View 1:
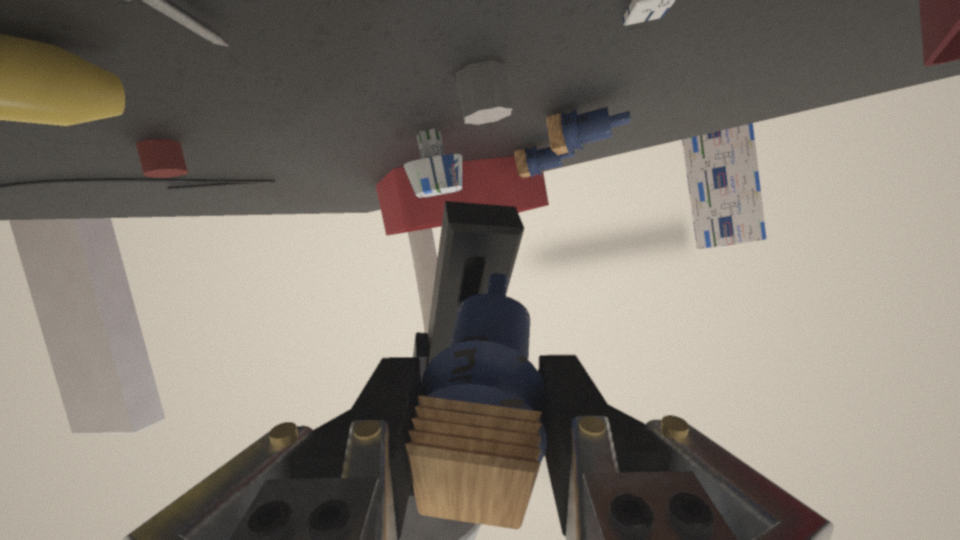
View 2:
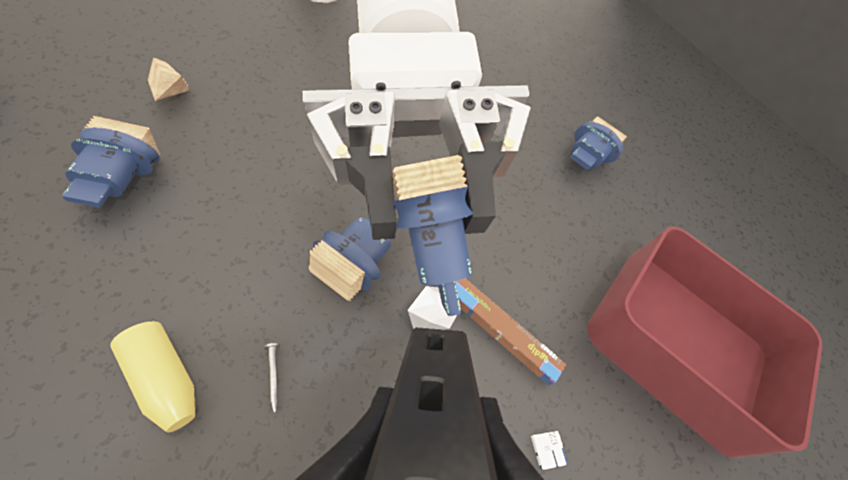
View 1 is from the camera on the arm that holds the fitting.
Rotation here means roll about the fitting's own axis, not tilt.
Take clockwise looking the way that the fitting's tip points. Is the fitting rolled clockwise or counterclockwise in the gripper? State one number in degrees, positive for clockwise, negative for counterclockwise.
2.3

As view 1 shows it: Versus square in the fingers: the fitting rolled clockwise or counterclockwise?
clockwise

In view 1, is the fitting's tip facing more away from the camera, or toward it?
away
